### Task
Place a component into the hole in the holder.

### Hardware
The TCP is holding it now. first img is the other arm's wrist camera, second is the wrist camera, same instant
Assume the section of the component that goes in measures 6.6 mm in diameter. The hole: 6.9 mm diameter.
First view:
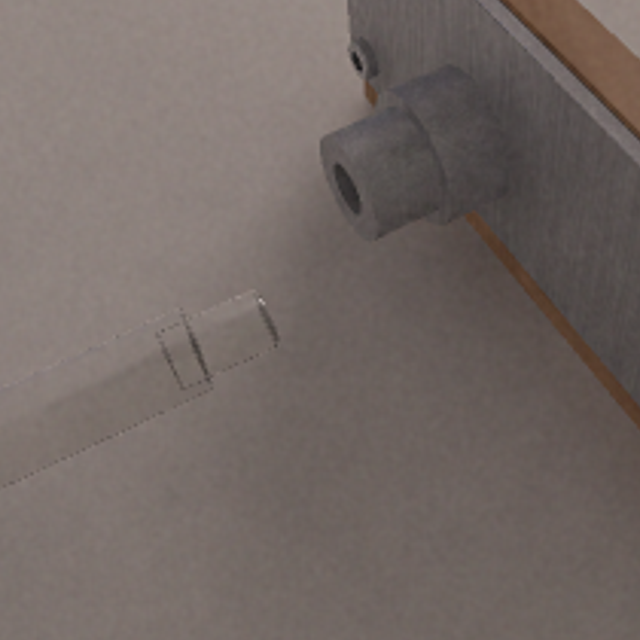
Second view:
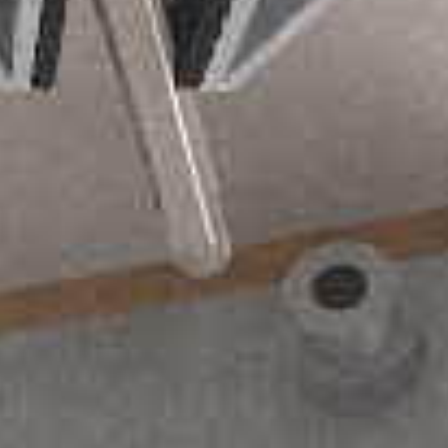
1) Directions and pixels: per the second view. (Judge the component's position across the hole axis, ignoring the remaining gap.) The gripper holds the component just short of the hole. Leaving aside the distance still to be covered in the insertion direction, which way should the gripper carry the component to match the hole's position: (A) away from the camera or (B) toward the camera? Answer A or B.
A
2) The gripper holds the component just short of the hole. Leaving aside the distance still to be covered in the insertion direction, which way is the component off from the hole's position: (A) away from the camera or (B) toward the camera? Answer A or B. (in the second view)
B
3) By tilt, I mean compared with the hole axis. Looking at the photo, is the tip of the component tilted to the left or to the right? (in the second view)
To the left.
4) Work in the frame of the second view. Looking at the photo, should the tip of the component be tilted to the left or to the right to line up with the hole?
To the right.
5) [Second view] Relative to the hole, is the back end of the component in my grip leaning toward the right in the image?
Yes
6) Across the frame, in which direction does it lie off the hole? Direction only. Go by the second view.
left
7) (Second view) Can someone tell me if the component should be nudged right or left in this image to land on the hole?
It should be nudged right.
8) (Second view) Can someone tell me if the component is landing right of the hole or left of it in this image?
It's landing left of it.
